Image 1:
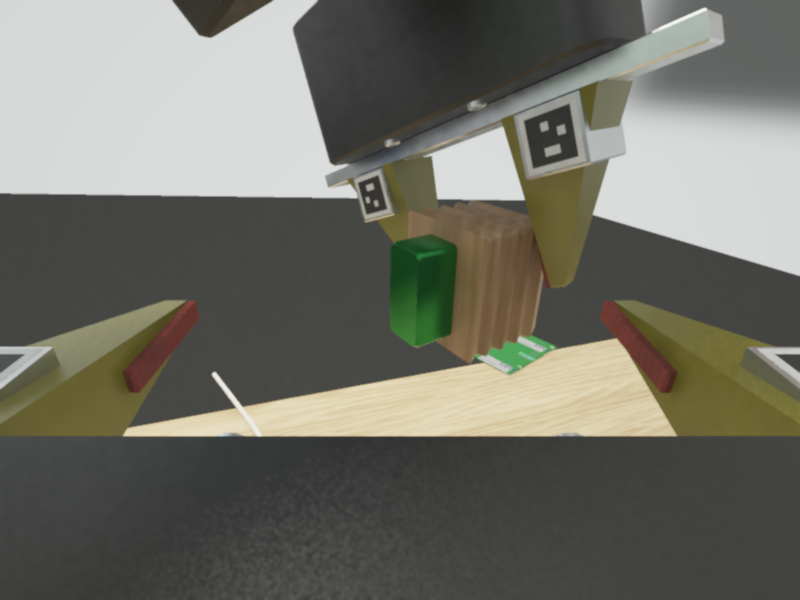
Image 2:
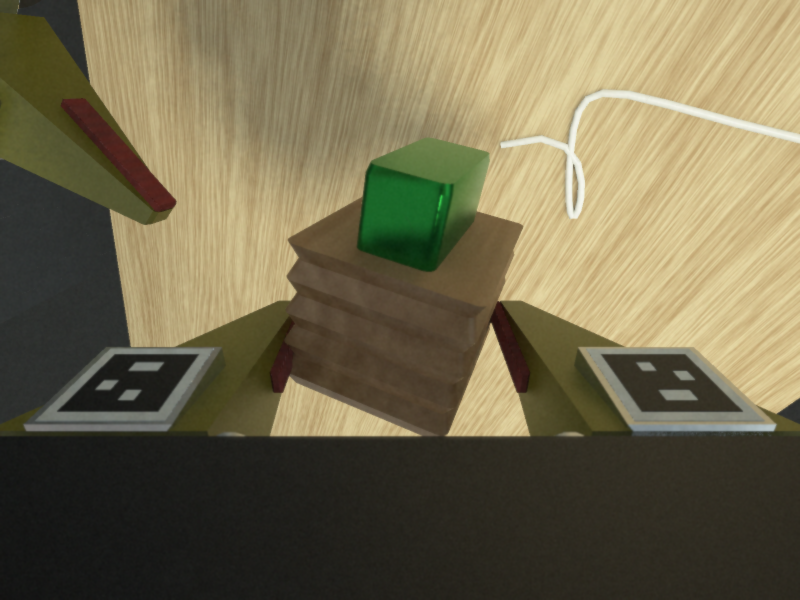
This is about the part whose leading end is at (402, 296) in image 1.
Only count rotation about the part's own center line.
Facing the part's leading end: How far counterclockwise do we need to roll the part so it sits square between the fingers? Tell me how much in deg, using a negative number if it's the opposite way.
22

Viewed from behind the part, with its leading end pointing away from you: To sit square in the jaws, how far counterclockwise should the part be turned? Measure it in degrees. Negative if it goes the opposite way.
-22

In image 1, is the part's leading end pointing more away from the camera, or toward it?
toward
